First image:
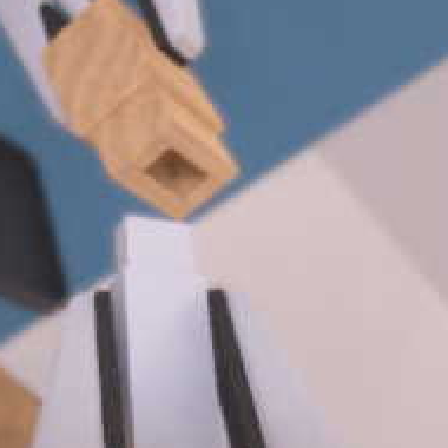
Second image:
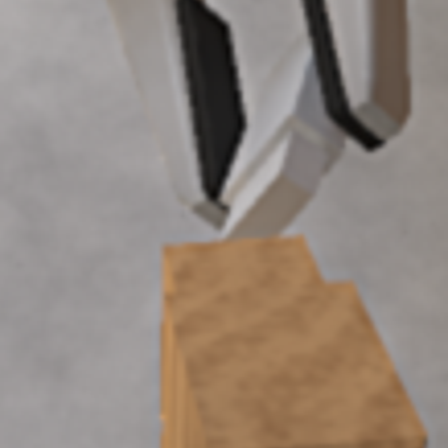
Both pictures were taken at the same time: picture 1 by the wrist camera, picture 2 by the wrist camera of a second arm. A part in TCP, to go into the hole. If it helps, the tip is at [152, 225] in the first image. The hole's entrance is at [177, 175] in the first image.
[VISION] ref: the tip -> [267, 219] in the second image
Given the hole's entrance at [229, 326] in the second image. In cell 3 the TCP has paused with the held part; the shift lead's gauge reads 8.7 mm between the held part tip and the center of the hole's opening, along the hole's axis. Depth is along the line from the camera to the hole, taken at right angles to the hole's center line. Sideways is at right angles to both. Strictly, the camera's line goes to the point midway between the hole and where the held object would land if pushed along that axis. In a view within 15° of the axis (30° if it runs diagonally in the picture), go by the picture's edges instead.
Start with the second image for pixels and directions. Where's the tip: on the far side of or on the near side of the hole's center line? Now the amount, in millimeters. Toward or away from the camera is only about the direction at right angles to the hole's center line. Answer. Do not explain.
3 mm to the near side
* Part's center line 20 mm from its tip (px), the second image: [298, 122]
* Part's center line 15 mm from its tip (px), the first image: [159, 328]
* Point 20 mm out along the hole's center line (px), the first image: [235, 279]
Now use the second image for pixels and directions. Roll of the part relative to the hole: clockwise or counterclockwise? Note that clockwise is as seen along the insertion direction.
Counterclockwise
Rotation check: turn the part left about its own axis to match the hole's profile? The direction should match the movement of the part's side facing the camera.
Yes
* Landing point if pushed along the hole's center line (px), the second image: [288, 269]
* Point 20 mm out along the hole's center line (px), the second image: [189, 213]
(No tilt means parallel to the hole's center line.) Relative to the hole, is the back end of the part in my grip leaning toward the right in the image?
Yes
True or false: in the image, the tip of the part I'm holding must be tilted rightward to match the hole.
True
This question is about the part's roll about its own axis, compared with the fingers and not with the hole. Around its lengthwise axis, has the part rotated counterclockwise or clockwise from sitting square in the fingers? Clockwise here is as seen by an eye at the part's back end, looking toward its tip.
Clockwise
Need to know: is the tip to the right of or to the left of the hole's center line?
Right
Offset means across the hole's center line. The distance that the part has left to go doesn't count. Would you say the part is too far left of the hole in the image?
No
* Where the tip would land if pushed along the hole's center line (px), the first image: [130, 182]
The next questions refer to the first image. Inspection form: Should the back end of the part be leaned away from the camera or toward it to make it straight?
The back end should be leaned 7° toward the camera.
